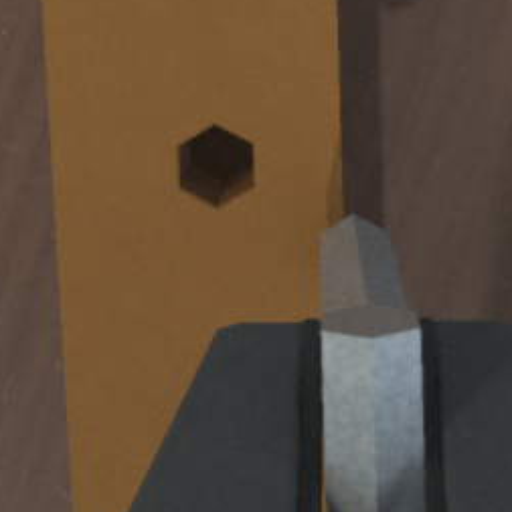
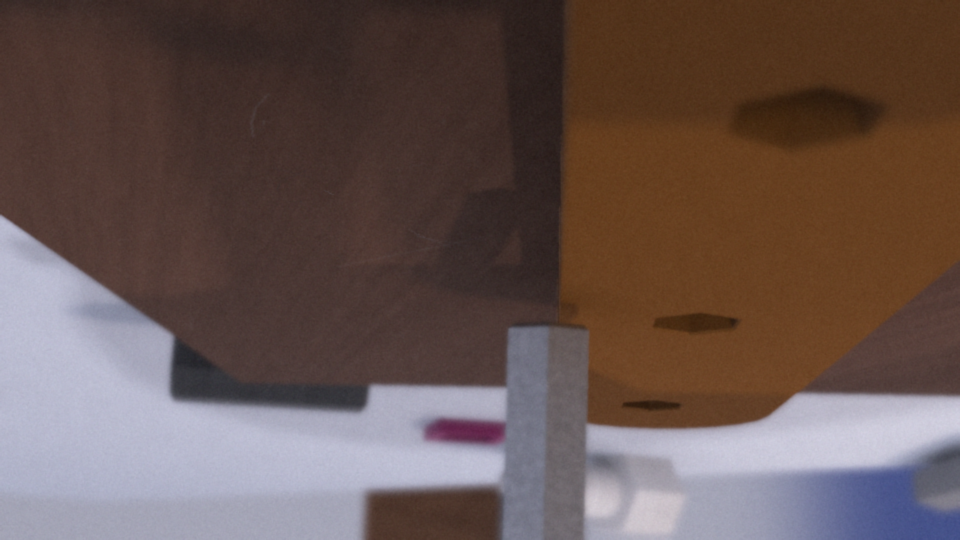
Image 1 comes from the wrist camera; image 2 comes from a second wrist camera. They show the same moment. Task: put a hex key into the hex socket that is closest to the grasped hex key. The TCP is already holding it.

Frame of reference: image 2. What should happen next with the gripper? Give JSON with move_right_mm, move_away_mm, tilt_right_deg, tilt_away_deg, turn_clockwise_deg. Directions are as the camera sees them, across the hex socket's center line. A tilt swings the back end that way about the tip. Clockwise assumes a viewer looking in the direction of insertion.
{"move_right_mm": 11.3, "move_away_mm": 8.1, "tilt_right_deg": 1, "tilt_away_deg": -6, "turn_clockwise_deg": 0}

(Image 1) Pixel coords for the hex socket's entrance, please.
(216, 166)

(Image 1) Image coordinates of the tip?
(354, 251)

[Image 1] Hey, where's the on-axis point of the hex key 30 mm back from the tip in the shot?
(370, 374)

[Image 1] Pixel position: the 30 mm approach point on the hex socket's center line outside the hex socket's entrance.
(173, 306)

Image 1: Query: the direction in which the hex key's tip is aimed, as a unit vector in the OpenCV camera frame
[0.00, -0.01, 1.00]

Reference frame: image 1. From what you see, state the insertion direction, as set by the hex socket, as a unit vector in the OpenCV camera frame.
[0.01, -0.13, 0.99]

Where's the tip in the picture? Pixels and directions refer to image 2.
(548, 326)

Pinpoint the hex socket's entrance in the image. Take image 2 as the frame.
(695, 324)

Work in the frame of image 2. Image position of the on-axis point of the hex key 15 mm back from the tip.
(543, 530)

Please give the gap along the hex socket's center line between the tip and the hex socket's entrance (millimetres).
2 mm

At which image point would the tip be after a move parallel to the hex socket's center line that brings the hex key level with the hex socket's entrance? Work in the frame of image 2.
(549, 299)

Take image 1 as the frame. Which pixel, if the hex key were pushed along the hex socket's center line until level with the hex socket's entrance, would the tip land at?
(353, 243)

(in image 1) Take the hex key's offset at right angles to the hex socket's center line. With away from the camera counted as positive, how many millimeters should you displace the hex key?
-6 mm

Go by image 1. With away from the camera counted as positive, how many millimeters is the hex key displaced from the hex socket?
6 mm
